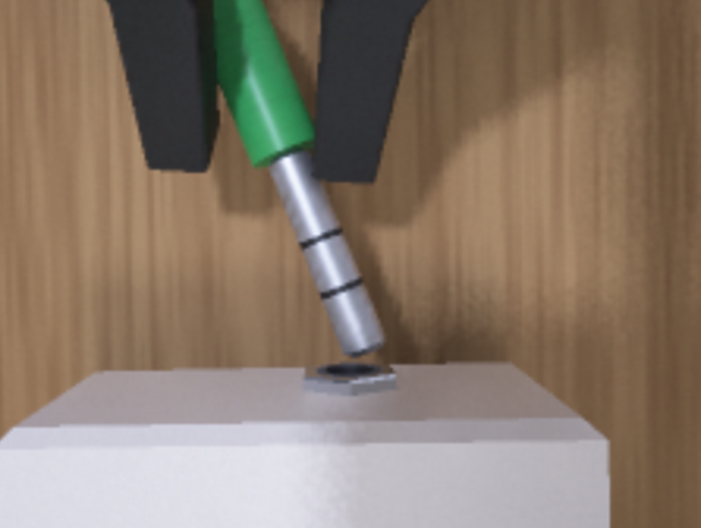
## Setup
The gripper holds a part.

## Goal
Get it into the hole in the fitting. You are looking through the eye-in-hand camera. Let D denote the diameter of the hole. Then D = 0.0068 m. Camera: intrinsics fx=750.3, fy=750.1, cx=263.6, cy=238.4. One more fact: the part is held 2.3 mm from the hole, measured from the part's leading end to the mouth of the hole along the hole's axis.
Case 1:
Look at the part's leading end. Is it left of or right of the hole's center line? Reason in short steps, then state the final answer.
Tip at (367, 351), hole at (348, 370)
Gap along the axis ≈ 2.3 mm
Pushed straight in, it lands at (367, 367)
Its miss has a component of 19.3 px right
Scale that way ≈ 7.27 px/mm
Offset = 19.3 / 7.27 = 2.7 mm
So: Right

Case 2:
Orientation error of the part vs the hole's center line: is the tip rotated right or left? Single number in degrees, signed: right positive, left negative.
20
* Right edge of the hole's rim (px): (373, 369)
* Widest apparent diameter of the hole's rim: 49 px
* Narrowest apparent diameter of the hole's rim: 10 px
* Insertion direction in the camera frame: [0.04, 1.00, 0.02]
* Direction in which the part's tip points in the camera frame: [0.37, 0.93, -0.06]
